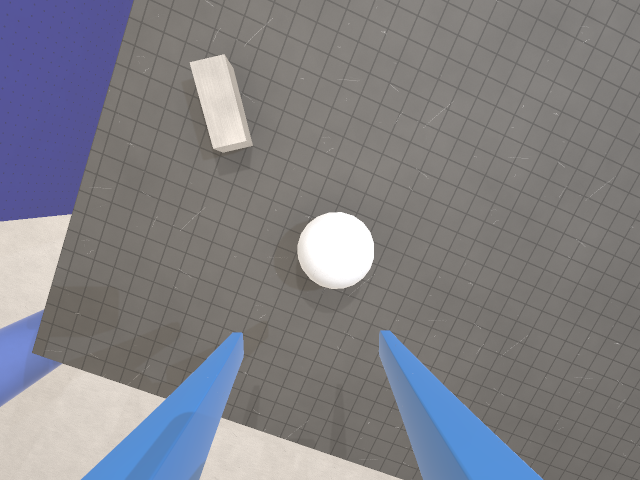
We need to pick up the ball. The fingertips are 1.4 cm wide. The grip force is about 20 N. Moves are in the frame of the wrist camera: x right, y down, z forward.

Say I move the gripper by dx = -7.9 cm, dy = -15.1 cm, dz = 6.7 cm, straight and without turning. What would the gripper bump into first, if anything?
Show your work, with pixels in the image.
Path of the gripper's tip: [311, 342] to [204, 101]
Height above the table: 13.2 cm to 3.9 cm
Nothing is in the way.
Answer: Nothing

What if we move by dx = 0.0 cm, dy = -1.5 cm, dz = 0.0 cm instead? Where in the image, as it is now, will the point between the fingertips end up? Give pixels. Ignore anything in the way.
[311, 313]

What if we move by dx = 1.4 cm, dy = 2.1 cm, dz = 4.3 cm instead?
[334, 352]

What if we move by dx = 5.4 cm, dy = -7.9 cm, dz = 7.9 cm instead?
[385, 204]

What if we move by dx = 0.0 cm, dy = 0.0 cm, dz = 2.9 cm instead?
[312, 326]
